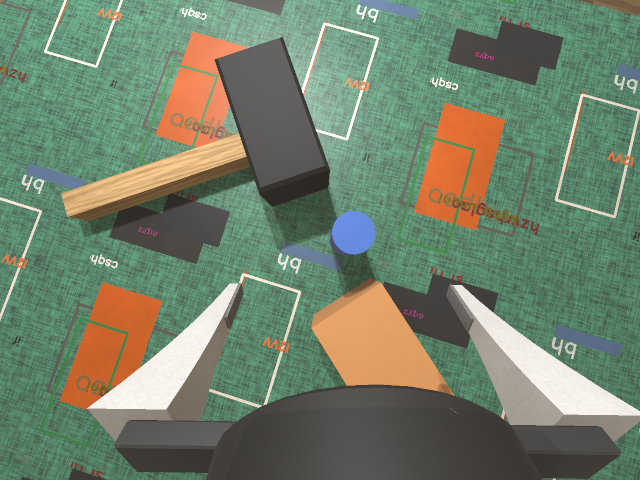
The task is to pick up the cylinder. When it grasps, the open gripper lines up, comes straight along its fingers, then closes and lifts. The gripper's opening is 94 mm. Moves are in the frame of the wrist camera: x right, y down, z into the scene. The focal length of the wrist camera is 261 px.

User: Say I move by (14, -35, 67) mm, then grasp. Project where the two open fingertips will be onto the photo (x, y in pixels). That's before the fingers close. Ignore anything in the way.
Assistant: (290, 222) and (421, 223)

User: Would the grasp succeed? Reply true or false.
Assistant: true

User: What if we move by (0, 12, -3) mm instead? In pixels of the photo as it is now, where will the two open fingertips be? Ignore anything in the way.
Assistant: (240, 316) and (451, 317)

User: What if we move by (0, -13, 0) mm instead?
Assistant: (242, 259) and (447, 260)

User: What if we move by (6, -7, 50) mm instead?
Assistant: (274, 263) and (418, 264)

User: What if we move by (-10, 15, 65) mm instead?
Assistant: (255, 291) and (387, 292)
